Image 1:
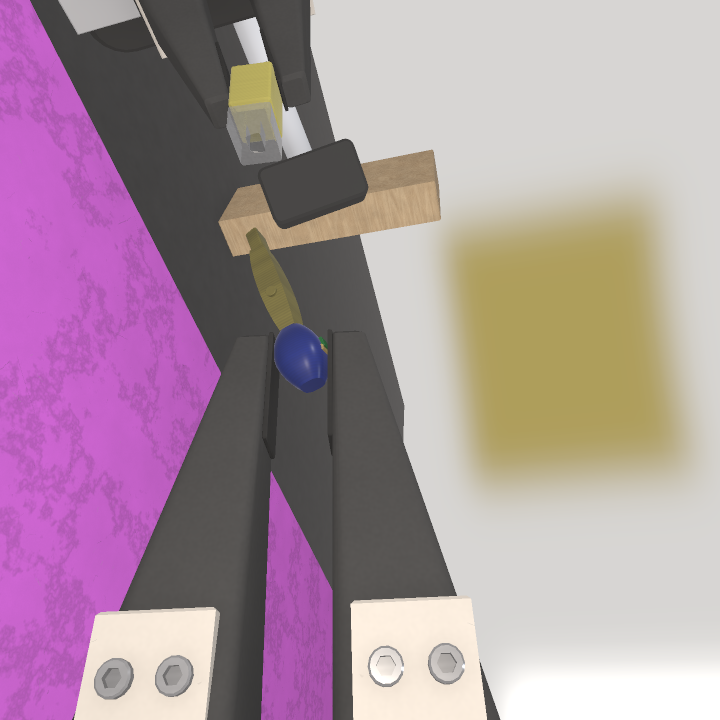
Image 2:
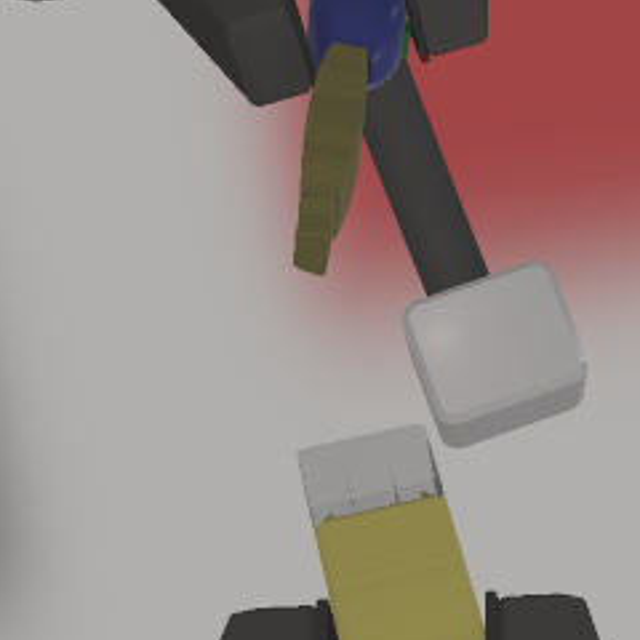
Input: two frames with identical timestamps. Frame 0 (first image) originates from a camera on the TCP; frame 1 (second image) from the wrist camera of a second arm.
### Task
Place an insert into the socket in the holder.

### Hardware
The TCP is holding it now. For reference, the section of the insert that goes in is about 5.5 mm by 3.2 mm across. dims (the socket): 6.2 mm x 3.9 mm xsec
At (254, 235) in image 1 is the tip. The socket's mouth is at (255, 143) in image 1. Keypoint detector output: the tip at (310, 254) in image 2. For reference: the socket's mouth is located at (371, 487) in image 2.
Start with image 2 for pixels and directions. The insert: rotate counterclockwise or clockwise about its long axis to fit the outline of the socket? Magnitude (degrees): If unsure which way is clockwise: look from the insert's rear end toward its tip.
12 deg clockwise
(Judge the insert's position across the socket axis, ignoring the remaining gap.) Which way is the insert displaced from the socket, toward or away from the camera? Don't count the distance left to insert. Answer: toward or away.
toward
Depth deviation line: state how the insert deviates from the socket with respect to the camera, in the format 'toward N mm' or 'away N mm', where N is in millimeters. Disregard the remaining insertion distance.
toward 3.2 mm
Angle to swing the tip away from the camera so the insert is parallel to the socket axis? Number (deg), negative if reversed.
0
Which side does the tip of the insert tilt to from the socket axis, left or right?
Left
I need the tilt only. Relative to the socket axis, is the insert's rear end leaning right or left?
Right
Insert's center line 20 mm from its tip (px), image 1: (280, 300)
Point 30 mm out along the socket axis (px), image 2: (312, 262)
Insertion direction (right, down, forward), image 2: [0.26, 0.79, -0.55]
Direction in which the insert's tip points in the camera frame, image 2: [-0.05, 0.83, -0.55]
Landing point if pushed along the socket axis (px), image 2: (365, 463)
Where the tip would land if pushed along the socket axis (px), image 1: (258, 153)
